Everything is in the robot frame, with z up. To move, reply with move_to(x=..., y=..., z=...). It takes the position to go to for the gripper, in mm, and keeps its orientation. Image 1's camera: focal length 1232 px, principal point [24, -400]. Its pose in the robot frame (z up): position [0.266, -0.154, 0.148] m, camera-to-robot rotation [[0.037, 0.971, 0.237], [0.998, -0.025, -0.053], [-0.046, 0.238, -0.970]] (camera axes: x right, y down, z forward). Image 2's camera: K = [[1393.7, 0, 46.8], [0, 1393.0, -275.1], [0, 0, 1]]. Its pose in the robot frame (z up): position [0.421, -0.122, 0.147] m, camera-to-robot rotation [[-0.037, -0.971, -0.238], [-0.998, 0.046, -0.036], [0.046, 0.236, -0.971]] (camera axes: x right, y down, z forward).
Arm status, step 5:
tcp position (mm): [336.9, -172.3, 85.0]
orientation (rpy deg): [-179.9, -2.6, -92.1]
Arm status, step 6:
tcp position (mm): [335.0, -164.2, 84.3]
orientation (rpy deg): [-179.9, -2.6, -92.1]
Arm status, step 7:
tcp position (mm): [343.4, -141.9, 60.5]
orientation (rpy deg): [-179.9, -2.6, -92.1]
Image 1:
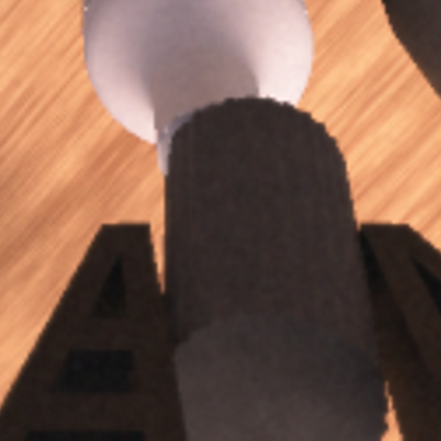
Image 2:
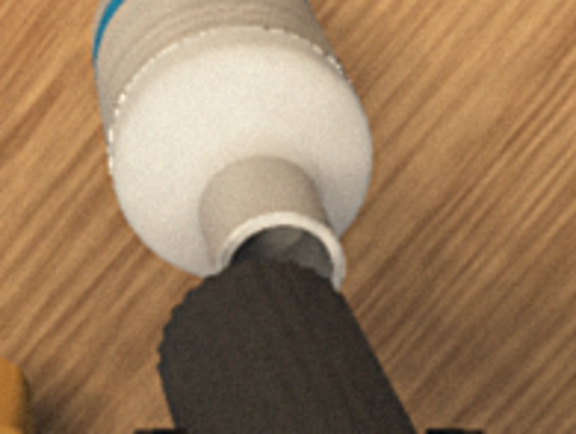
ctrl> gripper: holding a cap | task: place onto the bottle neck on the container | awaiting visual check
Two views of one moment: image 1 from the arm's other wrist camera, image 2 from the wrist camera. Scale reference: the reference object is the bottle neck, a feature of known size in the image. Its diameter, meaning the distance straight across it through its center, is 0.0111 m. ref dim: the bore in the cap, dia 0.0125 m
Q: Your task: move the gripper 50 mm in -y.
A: move_to(x=343.4, y=-191.9, z=60.5)

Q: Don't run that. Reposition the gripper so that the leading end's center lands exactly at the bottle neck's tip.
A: move_to(x=346.0, y=-145.1, z=54.5)
